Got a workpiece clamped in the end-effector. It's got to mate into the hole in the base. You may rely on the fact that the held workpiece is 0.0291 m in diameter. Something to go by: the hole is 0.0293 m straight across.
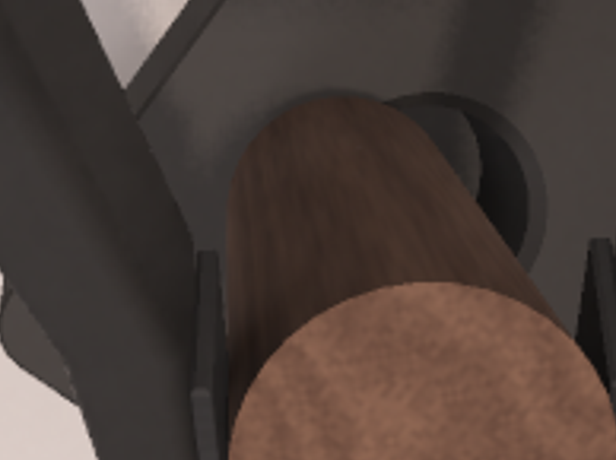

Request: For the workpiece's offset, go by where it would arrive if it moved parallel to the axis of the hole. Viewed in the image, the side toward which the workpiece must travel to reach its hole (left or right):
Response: Right

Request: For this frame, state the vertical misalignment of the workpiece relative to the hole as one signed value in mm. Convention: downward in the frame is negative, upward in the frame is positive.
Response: +3 mm

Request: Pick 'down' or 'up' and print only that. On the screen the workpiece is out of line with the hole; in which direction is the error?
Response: up

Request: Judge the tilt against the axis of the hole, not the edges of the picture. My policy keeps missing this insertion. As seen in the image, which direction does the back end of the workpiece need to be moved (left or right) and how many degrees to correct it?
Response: Right, 5 degrees
